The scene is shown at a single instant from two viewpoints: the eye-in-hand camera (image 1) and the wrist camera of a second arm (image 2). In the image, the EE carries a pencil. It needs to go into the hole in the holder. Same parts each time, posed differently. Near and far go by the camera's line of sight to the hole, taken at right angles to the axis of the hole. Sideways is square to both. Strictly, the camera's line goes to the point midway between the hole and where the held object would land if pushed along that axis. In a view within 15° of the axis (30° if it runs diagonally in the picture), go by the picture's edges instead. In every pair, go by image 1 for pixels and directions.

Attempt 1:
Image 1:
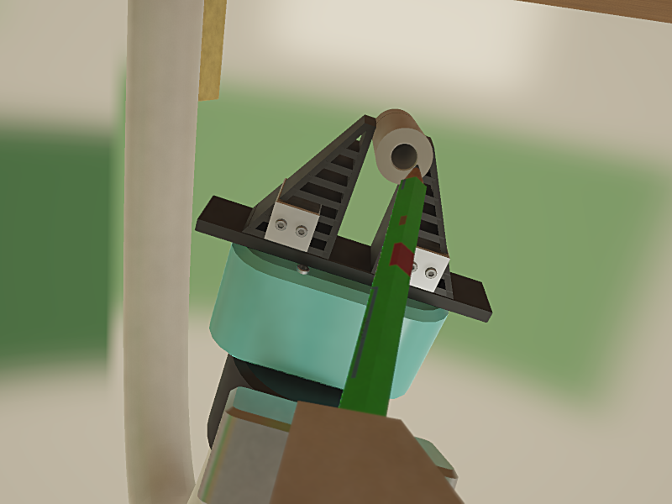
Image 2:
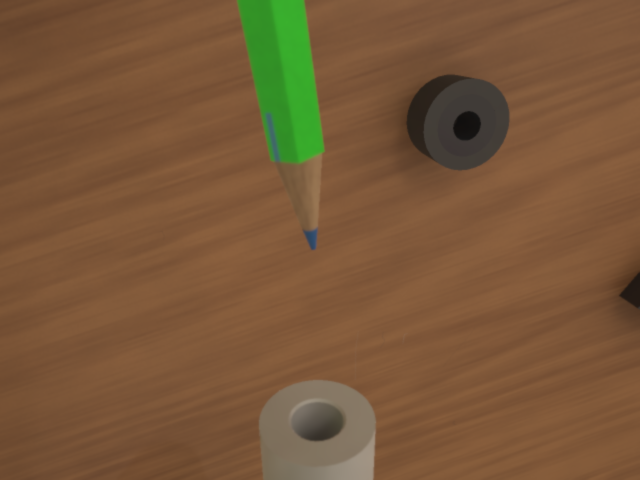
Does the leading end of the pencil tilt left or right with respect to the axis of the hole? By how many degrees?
Right, 10 degrees

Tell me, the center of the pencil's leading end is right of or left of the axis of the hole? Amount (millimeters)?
Right, 1 mm

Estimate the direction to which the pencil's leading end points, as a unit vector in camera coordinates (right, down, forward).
[0.21, -0.52, 0.83]

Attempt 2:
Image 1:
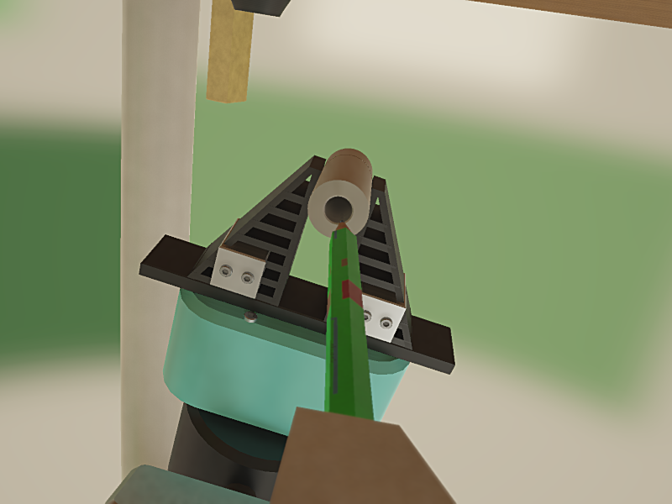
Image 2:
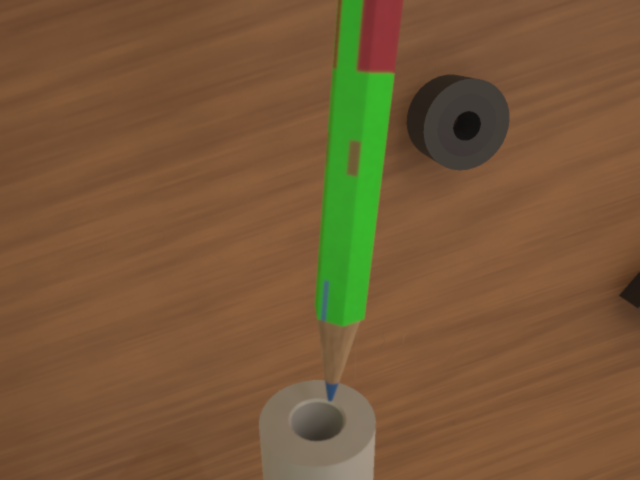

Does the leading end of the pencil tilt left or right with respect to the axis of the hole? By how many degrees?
Left, 5 degrees

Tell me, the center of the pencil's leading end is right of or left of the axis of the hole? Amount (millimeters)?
Right, 2 mm

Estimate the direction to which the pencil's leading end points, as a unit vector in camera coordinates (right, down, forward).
[0.00, -0.38, 0.93]

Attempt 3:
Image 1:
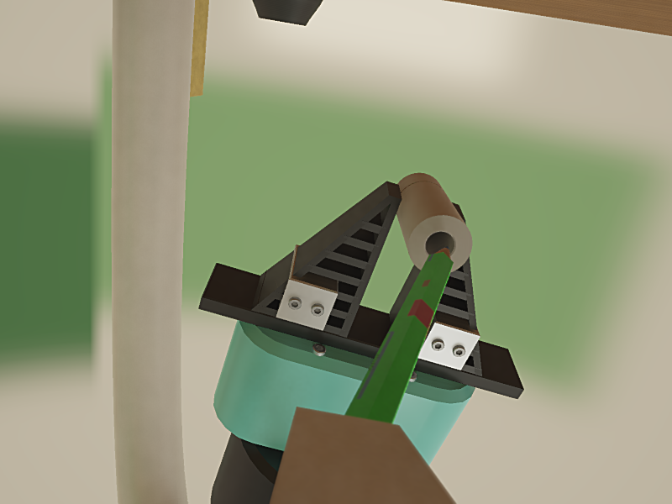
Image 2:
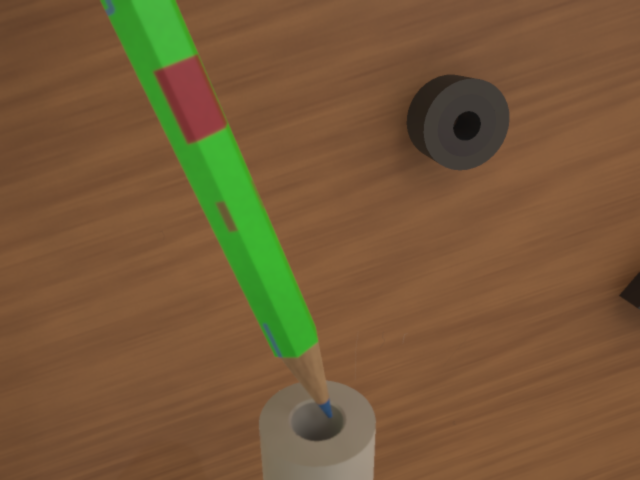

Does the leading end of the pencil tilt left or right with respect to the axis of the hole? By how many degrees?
Right, 14 degrees

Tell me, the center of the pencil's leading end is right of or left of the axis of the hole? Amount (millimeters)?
Right, 1 mm

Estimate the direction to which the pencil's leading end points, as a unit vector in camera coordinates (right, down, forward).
[0.31, -0.30, 0.90]
